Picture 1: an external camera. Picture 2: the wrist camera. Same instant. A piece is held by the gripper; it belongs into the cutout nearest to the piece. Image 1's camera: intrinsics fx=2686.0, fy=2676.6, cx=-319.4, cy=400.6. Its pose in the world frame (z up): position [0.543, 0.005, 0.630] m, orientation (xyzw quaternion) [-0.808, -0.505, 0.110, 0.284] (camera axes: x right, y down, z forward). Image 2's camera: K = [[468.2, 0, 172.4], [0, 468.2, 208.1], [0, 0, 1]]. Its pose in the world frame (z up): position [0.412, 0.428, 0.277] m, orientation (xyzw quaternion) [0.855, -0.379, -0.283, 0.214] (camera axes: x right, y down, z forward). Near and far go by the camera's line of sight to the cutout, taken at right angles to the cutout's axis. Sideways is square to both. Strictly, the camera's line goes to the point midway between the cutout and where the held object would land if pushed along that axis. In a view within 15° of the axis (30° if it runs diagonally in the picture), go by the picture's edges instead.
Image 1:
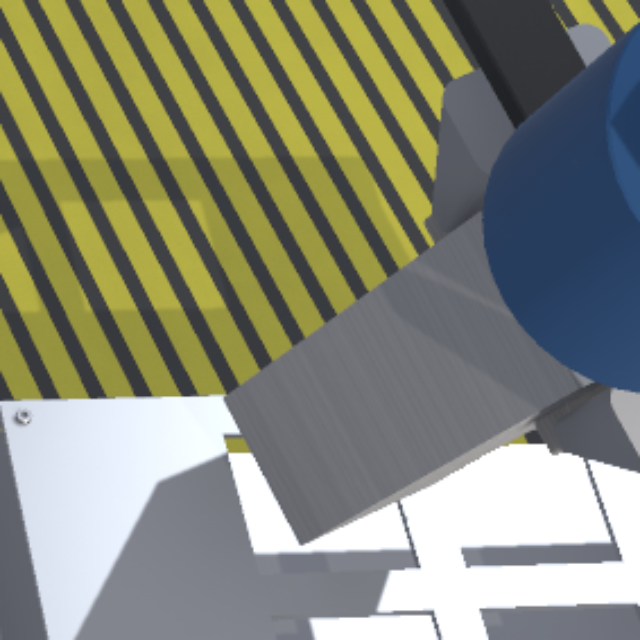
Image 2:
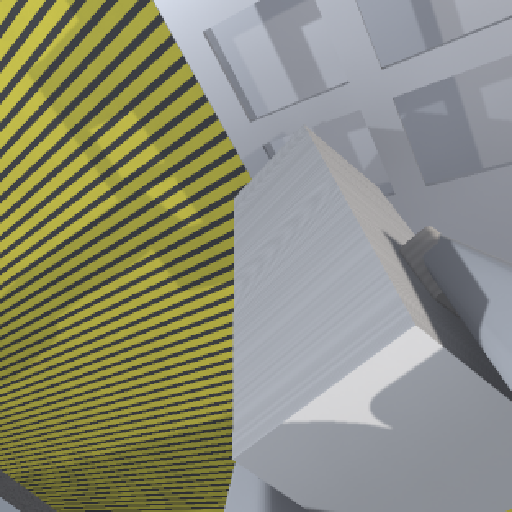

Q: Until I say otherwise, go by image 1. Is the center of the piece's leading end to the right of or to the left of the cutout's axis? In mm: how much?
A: Left, 5 mm
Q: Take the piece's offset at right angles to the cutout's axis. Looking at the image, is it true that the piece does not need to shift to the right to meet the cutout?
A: No
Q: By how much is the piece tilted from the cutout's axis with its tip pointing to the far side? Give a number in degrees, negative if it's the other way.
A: 10
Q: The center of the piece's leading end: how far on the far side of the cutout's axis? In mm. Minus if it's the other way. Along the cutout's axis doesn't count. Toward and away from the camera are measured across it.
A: 7
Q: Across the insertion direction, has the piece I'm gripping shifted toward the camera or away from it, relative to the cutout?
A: It has shifted away from the camera.
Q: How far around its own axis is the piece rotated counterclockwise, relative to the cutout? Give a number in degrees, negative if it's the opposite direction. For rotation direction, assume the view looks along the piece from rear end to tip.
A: 23
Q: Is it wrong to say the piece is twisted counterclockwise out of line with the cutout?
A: No
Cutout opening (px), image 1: [320, 500]
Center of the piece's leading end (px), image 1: [327, 442]
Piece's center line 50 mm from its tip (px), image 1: [429, 377]
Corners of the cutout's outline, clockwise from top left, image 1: [222, 433], [379, 429], [421, 569], [259, 574]
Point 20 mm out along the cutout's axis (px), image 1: [346, 455]
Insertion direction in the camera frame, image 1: [-0.11, 0.57, 0.82]
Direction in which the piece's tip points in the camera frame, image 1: [-0.23, 0.30, 0.92]
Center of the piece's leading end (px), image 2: [304, 193]
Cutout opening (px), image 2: [327, 169]
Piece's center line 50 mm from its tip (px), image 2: [326, 253]
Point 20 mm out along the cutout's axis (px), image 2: [323, 196]
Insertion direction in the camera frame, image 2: [0.32, -0.58, 0.75]
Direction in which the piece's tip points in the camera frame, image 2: [0.12, -0.40, 0.91]
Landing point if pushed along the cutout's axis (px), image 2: [308, 176]
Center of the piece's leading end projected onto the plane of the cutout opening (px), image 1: [311, 471]
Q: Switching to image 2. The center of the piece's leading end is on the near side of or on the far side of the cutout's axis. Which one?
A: Far side
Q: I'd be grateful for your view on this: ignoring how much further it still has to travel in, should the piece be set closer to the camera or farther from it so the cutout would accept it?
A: closer
